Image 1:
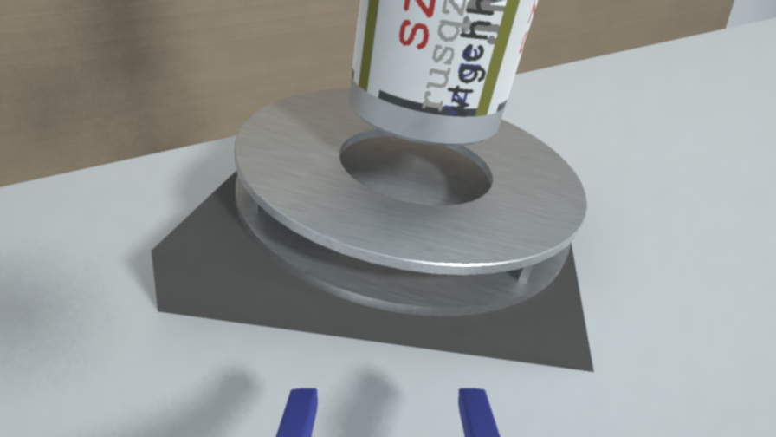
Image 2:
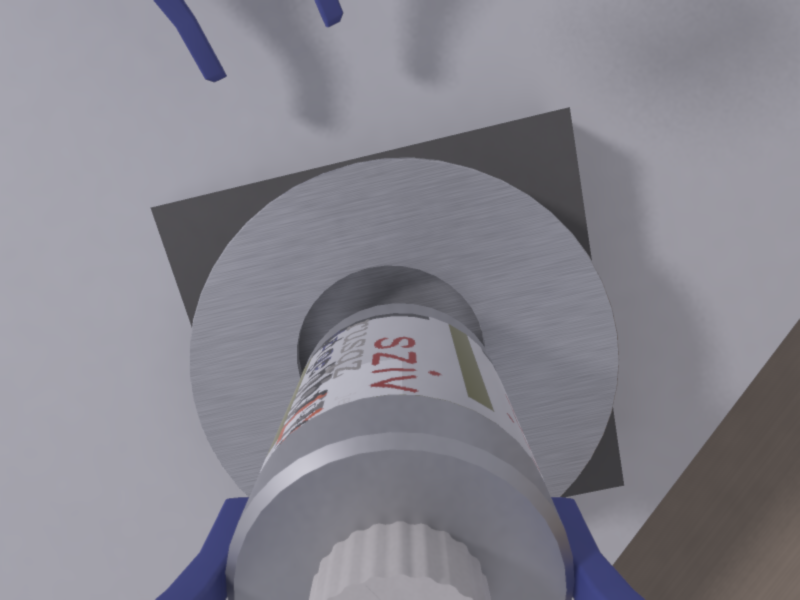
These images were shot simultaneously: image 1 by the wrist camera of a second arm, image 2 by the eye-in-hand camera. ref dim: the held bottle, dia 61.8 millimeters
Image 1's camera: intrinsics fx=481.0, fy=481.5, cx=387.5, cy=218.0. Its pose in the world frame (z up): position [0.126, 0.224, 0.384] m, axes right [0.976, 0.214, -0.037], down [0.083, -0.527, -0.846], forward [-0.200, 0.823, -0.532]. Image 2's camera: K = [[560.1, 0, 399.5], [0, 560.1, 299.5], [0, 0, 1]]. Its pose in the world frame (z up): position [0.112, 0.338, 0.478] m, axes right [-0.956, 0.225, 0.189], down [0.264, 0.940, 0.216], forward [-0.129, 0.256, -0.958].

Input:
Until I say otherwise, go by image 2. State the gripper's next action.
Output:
Shift the held bottle 3 mm to the left and 5 mm toward the viewer. Then push it straight in.
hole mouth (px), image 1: (416, 162)
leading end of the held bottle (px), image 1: (423, 113)
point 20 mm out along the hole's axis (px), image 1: (425, 118)
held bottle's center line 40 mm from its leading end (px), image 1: (444, 10)
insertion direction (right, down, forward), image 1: [-0.15, 0.81, 0.56]
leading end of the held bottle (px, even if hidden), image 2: (400, 395)
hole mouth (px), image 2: (391, 358)
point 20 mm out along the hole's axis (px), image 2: (390, 381)
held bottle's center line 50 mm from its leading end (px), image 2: (400, 488)
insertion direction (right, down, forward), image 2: [0.00, -0.26, 0.96]
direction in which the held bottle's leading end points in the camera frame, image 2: [0.00, -0.26, 0.96]
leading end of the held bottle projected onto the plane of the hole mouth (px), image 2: (400, 371)
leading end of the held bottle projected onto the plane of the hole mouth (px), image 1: (414, 155)
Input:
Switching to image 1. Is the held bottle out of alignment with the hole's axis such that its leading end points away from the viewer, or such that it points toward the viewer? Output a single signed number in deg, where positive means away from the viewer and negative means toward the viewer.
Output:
0
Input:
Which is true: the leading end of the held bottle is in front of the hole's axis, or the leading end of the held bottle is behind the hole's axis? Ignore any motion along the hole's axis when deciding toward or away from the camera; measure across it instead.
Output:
behind
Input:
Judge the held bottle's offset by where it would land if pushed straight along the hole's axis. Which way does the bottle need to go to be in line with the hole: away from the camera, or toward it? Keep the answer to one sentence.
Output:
It needs to go toward the camera.
